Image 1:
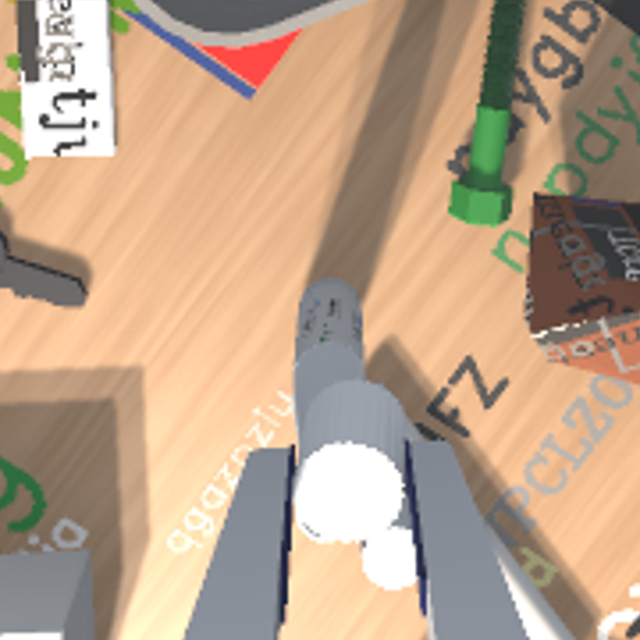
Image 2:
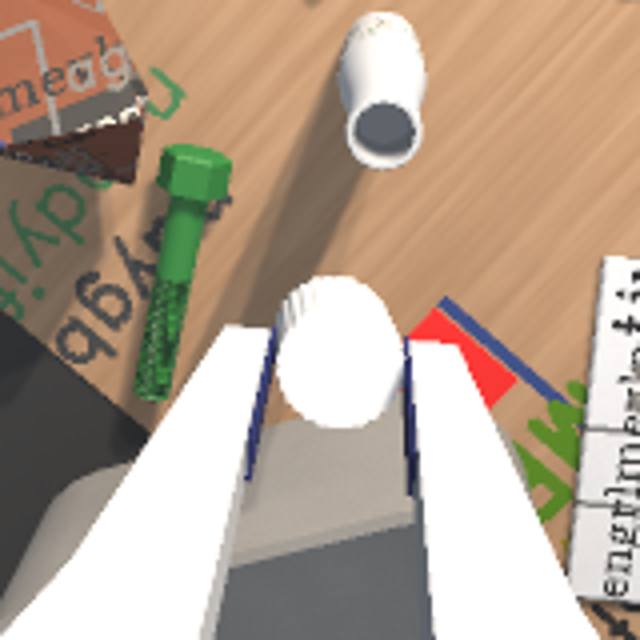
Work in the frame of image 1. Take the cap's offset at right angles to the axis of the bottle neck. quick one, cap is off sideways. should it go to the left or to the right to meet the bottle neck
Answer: to the left
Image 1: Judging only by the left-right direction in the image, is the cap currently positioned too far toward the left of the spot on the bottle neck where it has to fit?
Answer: No
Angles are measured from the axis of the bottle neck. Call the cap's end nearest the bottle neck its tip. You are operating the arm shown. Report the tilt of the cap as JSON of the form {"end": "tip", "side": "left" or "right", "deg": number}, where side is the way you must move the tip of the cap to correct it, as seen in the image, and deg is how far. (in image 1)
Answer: {"end": "tip", "side": "left", "deg": 5}
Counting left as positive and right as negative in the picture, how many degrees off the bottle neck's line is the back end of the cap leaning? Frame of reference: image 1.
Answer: 5°
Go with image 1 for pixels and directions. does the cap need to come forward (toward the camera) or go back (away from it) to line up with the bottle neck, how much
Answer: back, 23 mm
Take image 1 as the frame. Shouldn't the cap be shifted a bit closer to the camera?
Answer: No
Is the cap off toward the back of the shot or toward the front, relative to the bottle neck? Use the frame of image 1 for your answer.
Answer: Toward the front
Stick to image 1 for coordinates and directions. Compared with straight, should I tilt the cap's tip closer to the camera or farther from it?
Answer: Farther from the camera.
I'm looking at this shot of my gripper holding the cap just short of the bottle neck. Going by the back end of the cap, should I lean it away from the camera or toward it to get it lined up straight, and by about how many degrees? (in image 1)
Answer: Toward the camera, 6°
